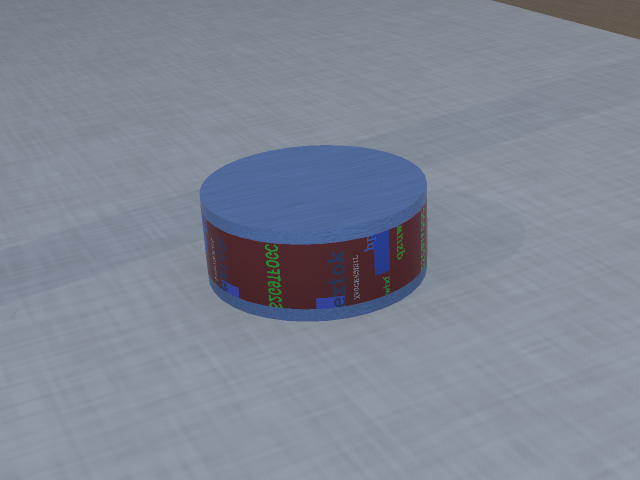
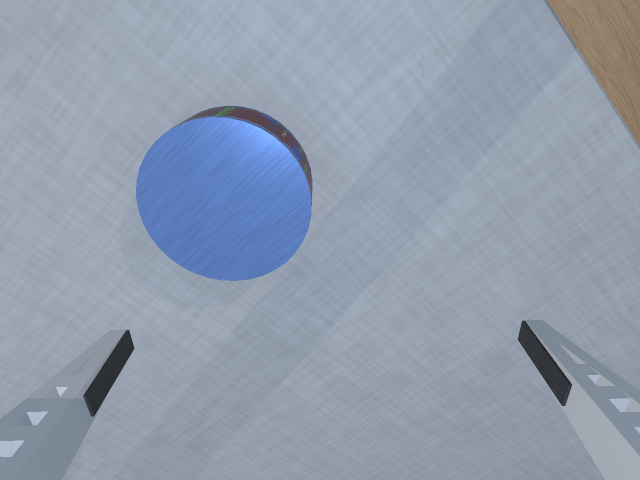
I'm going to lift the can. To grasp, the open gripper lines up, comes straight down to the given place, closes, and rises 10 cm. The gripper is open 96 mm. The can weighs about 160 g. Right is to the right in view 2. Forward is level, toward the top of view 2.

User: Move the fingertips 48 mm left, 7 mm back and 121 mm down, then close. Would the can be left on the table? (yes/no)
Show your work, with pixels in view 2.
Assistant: Open fingertips: (137, 197) and (321, 192)
Their height above the table: 20 mm
Way in: clear.
The fingers overlap it by 15 mm from their tips.
Width at the pads: 84 mm
Once gripped, the pads press on it head-on.
Weight: about 160 g
Center of mass: (231, 194), 1 mm horizontally from the middle of where it's gripped
The pads can hold that.
Answer: no

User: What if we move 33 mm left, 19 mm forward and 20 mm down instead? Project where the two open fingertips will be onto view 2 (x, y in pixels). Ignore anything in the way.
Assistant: (26, 237) and (379, 228)

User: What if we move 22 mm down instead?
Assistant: (162, 290) and (486, 282)
